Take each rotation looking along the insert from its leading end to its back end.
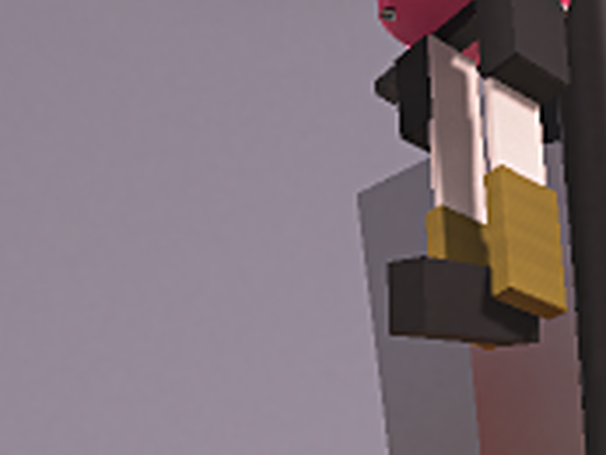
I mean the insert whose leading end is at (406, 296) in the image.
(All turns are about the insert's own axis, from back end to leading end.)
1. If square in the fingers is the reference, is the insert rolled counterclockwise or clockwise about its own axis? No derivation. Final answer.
Clockwise
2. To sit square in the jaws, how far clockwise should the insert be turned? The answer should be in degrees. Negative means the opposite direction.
-16
